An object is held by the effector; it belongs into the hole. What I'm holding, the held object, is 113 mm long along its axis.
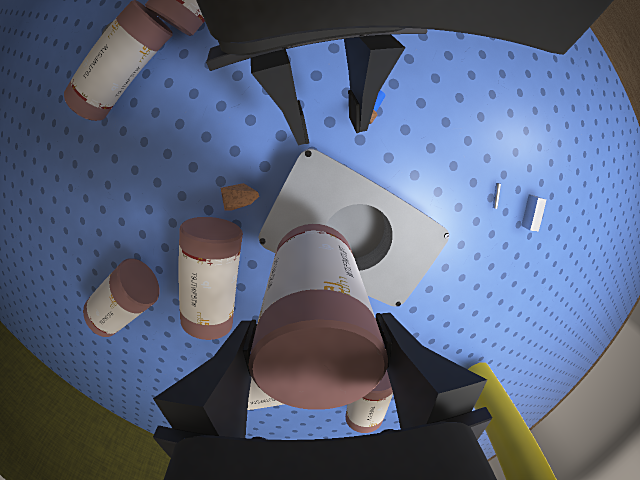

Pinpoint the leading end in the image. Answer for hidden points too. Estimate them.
(313,259)
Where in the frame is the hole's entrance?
(358,239)
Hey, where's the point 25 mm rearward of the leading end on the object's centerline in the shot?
(314,275)
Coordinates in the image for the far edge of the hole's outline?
(365,269)
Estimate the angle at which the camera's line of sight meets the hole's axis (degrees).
24
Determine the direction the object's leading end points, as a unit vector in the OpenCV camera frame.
[-0.04, -0.35, 0.94]
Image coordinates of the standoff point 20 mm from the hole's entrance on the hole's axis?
(362,248)
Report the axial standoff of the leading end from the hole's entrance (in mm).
31.9
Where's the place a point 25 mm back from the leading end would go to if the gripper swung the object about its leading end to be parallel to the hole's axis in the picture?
(314,275)
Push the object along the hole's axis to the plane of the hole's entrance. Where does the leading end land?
(312,243)
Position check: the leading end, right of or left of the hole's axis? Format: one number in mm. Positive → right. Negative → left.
-39.7
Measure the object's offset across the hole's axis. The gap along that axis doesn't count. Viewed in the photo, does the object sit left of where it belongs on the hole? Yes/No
Yes
